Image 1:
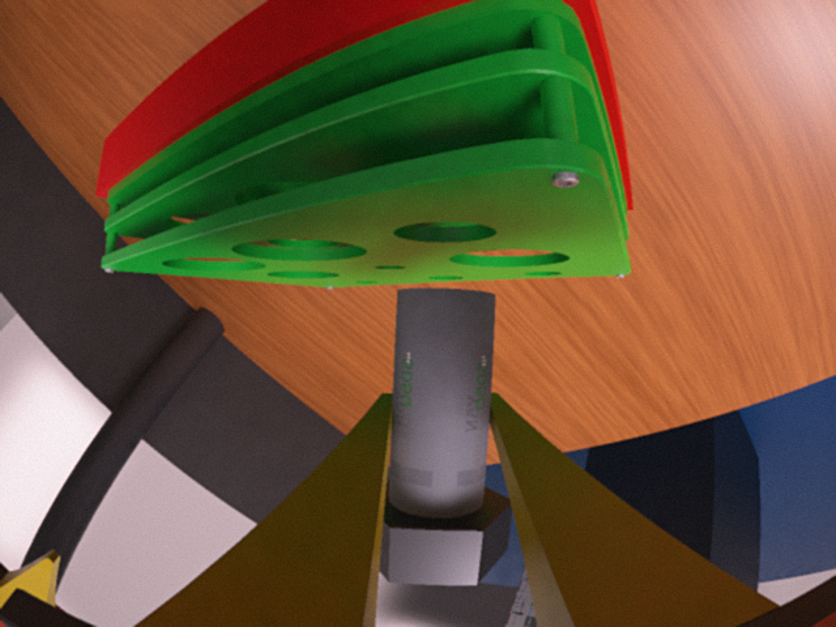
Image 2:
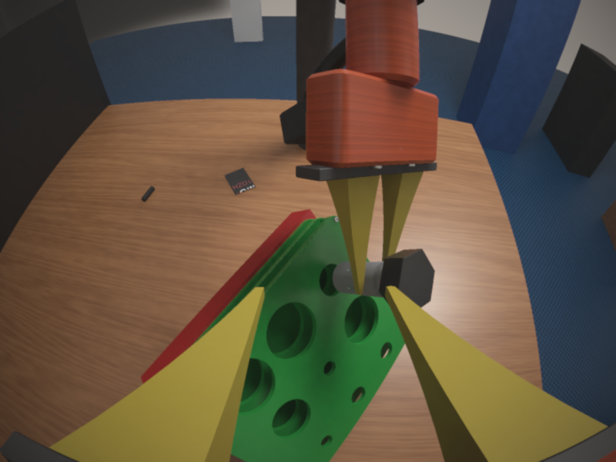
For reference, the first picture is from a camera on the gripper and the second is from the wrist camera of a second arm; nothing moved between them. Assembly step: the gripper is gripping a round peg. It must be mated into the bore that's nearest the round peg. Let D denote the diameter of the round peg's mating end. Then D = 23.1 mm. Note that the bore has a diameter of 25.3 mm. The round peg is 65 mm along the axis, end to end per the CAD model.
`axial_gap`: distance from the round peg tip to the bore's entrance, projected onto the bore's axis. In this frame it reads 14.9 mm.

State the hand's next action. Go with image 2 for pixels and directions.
Tilt the round peg's rear end 3 deg away from the viewer, pivoting on its tip. Shift the round peg 3 mm toward the bottom of the picture and 1 mm away from the viewer. Then push it straight in.
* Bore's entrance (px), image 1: [445, 233]
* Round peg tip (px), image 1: [446, 293]
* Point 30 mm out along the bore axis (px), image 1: [445, 356]
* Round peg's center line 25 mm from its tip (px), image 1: [441, 399]
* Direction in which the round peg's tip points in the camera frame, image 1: [0.05, -1.00, 0.05]
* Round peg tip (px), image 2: [344, 277]
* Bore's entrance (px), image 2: [332, 280]
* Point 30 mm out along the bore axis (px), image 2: [360, 282]
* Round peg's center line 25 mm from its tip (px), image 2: [369, 278]
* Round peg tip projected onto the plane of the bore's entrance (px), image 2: [331, 276]
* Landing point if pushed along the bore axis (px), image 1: [446, 230]
